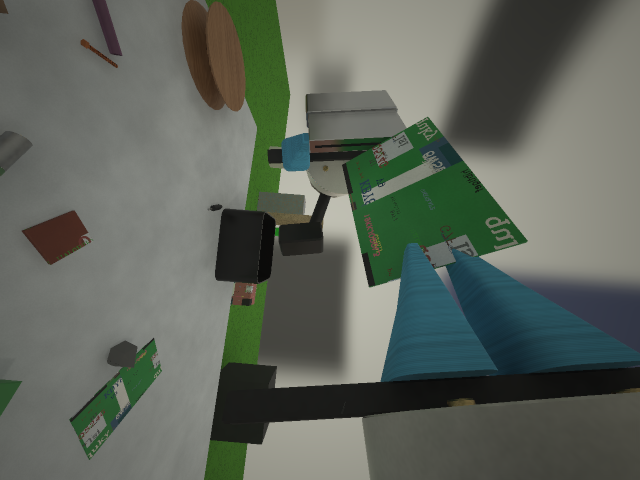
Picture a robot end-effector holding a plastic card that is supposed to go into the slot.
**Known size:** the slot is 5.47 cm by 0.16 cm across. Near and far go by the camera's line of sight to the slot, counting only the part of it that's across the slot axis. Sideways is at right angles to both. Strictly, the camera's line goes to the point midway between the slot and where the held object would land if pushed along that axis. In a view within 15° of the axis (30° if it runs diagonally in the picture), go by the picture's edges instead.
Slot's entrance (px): [359, 144]
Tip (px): [381, 143]
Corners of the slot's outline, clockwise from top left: [316, 145], [403, 141], [402, 143], [316, 148]
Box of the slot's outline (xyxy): [316, 141, 403, 148]
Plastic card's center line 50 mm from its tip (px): [407, 200]
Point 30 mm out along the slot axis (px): [368, 174]
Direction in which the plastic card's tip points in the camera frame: [-0.07, -0.81, 0.59]
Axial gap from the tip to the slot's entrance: 0 mm
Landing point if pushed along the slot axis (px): [381, 142]
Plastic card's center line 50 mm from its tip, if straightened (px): [405, 199]
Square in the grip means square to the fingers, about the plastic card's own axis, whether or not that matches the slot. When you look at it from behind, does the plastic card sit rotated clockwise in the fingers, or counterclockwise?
counterclockwise
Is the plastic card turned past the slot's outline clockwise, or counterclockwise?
counterclockwise
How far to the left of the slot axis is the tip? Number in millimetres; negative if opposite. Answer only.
-12
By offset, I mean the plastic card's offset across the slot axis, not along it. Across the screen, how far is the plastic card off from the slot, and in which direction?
12 mm to the right
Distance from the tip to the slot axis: 13 mm
